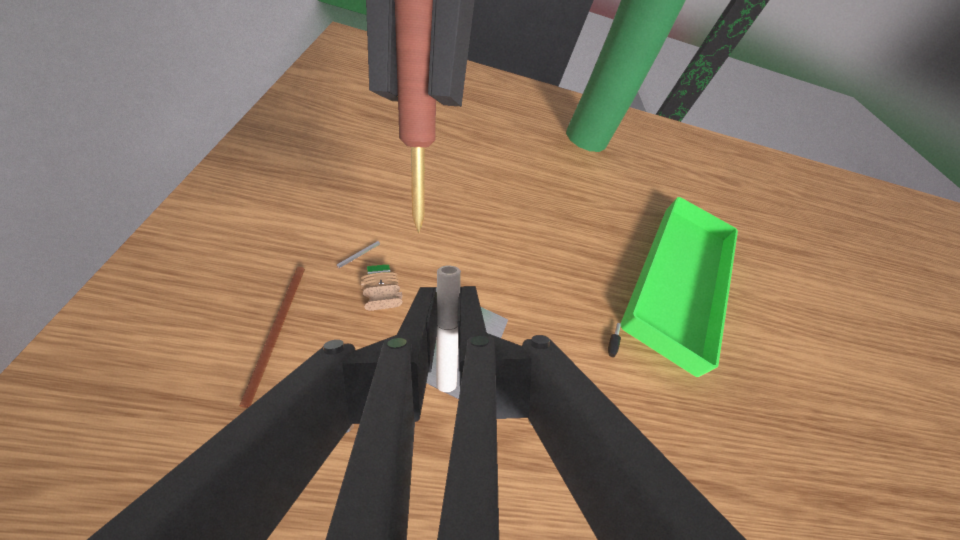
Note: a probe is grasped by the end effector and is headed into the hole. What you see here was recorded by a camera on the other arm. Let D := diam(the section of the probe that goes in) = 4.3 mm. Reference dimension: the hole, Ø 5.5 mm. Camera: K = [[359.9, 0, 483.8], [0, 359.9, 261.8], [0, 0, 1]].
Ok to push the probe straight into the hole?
Not yet. Shift the probe 10.6 mm right and 9.0 mm closer to the camera. Then push it straight in.
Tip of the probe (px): (418, 233)
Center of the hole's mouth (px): (449, 270)
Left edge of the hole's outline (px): (441, 270)
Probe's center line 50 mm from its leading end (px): (416, 74)
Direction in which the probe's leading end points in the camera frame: [-0.07, 0.90, 0.43]
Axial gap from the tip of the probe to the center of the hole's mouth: 10.2 mm
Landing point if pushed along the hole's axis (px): (419, 259)
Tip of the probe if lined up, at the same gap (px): (449, 242)
